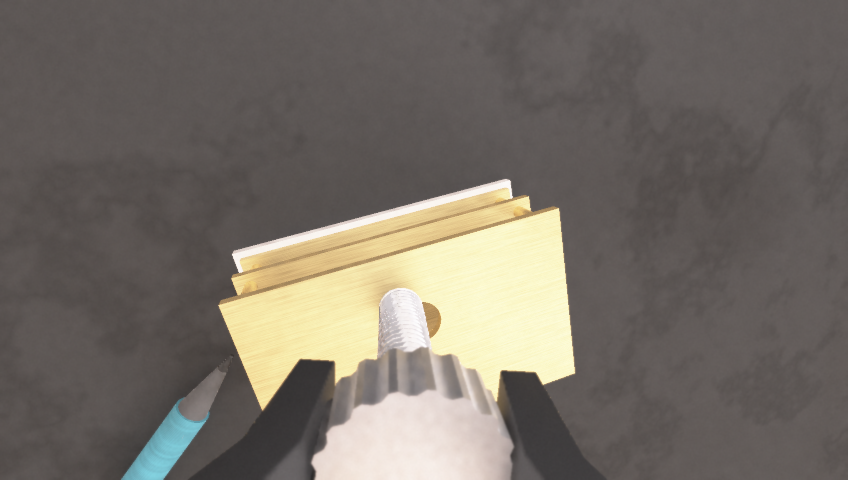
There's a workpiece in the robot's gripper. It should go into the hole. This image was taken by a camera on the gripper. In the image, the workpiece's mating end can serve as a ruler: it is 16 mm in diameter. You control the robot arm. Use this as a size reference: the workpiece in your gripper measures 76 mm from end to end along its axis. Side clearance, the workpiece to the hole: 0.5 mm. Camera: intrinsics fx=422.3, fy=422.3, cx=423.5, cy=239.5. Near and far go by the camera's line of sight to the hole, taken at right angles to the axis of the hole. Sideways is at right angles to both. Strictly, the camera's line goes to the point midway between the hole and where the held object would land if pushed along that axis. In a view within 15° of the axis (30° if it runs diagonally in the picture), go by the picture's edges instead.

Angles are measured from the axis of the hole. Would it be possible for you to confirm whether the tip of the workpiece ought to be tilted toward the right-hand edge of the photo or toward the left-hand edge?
It ought to be tilted toward the left-hand edge.

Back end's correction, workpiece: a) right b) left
a

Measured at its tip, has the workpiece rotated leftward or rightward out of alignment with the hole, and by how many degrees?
Rightward, 8.0°

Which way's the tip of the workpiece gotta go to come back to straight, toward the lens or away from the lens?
Toward

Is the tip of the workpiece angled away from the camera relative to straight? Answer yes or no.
yes

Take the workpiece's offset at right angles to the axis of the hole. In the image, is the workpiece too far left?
Yes

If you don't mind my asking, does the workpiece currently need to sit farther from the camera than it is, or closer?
farther

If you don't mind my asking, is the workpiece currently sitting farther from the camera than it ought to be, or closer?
closer

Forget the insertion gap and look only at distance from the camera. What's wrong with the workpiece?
Too close to the camera.
